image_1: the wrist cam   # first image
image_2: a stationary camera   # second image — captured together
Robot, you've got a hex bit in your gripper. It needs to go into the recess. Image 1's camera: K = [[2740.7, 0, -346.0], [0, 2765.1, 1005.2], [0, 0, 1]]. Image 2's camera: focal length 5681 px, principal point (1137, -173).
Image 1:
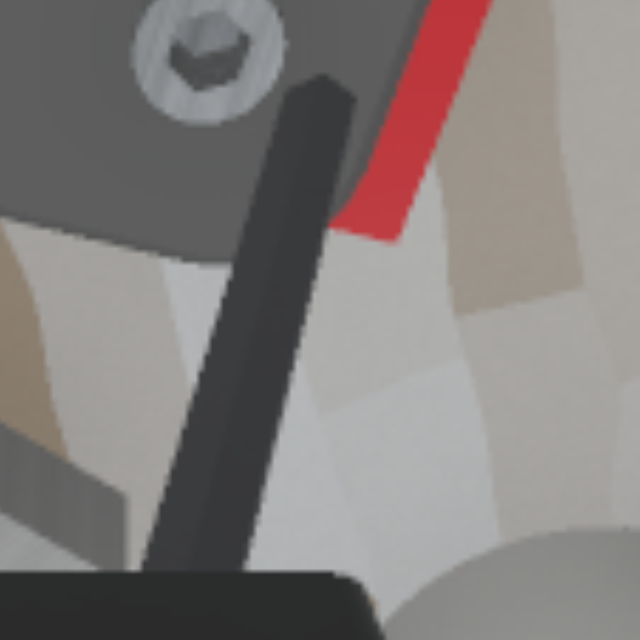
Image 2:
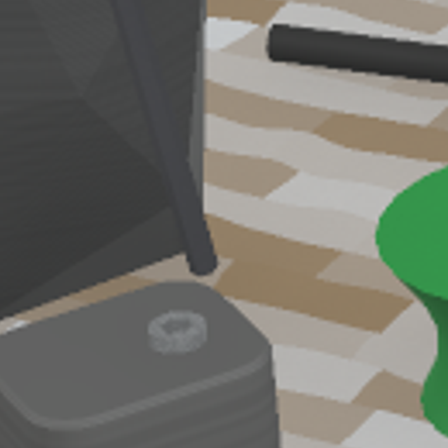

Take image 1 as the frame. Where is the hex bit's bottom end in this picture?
(318, 111)
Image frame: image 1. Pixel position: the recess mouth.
(208, 51)
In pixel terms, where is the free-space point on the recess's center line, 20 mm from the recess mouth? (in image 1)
(222, 251)
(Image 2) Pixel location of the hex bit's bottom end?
(204, 269)
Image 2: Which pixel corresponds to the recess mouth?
(177, 325)
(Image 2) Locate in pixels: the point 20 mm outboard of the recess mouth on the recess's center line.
(161, 175)
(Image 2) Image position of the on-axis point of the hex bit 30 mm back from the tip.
(141, 55)
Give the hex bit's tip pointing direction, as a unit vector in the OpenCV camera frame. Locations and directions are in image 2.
[0.16, 0.85, 0.50]
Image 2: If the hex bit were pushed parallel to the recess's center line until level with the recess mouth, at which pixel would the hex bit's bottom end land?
(209, 312)
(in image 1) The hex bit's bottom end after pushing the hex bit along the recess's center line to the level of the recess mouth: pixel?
(311, 59)
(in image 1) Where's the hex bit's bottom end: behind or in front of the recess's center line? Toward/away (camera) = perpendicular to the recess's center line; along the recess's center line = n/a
Behind
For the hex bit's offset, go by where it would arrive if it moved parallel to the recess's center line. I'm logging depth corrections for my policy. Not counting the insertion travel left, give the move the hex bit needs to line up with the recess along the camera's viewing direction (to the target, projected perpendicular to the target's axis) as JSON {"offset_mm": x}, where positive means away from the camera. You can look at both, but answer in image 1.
{"offset_mm": -1.2}
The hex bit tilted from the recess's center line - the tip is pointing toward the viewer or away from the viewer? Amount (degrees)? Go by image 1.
Away, 5°
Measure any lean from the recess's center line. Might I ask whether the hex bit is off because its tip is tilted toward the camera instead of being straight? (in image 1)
No
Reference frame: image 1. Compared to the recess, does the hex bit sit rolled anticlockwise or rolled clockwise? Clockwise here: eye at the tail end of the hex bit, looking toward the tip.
Anticlockwise
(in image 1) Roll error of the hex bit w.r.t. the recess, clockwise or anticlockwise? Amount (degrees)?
Anticlockwise, 11°
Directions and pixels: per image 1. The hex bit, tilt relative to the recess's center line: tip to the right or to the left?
Right
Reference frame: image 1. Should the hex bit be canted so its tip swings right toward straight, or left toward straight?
Left
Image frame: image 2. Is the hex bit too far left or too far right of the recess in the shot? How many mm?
Right, 3.9 mm
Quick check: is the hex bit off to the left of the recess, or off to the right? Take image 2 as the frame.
It's off to the right.
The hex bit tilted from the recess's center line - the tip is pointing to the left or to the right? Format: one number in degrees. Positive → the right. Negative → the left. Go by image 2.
9
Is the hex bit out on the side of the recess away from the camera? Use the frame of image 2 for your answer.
Yes
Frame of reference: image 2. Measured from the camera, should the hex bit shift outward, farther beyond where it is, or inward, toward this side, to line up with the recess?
Inward
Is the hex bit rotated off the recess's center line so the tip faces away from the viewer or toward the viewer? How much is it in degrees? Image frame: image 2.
Away, 3°
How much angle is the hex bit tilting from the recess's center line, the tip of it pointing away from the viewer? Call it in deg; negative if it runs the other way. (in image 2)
3
